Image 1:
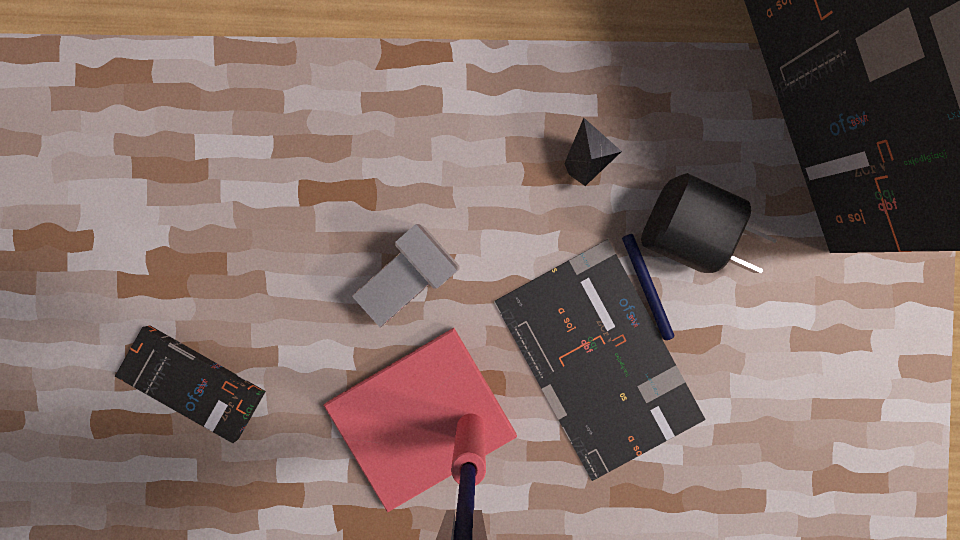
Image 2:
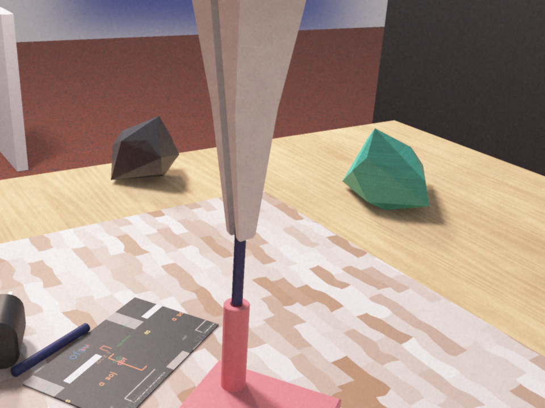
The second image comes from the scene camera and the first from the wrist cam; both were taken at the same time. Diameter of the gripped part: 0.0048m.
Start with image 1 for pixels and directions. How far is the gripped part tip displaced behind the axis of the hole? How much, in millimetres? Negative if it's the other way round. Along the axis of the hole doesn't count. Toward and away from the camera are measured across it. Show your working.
Image 1: tip at (468, 470), hole at (468, 470)
Image 2: tip at (236, 303), hole at (236, 303)
Let g be the gap along the axis, d the offset away from image 1's camera, and s the offset to the right in image 1
s ≈ -0.1 mm
In image 1 it looks 0.1 mm out along the axis: 0.38 g + 0.92 d = 0.1
In image 2 it looks 0.1 mm out along the axis: 0.85 g + 0.28 d + 0.45 s = 0.1
Solving: g = 0.2 mm, d = 0.0 mm
So: 0.0

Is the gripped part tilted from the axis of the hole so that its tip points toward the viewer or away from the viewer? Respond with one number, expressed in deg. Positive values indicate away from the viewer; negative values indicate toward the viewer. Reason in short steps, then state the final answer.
Tip at (468, 470)
30 mm back along its center line: (464, 517)
If it were straight, that would be at (465, 517)
The difference has a component of 0.2 px away from the viewer
At about 3.74 px/mm, that's 0.2 / 3.74 = 0.1 mm
Its back end leans asin(0.1 / 30) = 0° that way
So: 0
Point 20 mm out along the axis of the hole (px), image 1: (466, 499)
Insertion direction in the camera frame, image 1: [0.00, -0.02, 1.00]
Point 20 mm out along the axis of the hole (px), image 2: (238, 262)
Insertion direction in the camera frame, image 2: [-0.06, 0.91, 0.40]
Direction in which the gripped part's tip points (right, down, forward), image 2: [-0.07, 0.91, 0.41]
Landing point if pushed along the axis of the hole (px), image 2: (236, 303)
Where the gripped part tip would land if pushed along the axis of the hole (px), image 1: (468, 470)
